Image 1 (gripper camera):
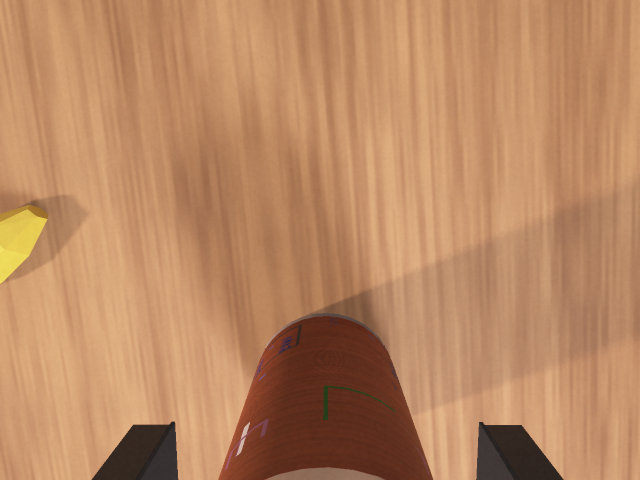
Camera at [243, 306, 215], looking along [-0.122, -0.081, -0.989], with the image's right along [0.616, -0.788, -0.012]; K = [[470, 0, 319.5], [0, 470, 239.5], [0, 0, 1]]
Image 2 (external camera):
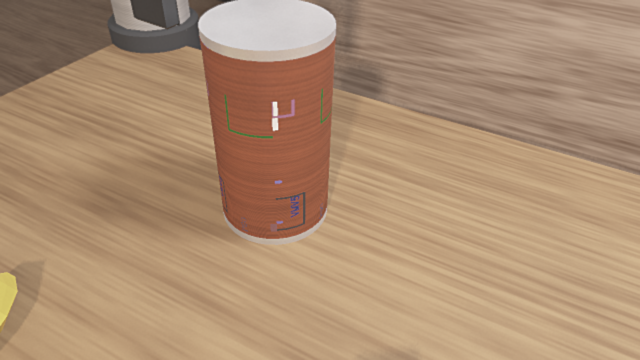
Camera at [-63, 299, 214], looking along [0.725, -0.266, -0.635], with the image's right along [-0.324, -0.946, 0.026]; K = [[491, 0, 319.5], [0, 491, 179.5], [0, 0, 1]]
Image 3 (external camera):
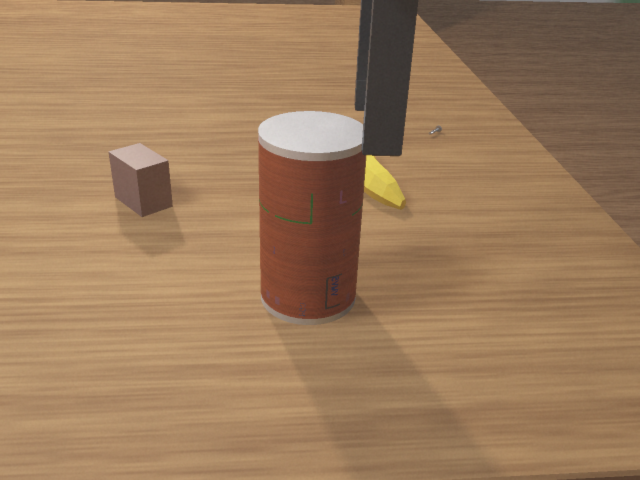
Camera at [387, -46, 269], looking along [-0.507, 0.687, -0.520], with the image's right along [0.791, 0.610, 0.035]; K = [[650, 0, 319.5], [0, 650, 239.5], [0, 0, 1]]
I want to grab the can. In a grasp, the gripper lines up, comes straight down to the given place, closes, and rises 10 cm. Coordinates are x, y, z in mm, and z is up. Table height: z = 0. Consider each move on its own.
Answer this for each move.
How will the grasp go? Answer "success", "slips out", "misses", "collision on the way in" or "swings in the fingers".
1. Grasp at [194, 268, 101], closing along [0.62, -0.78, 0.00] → slips out
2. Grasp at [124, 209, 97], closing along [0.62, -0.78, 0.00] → misses
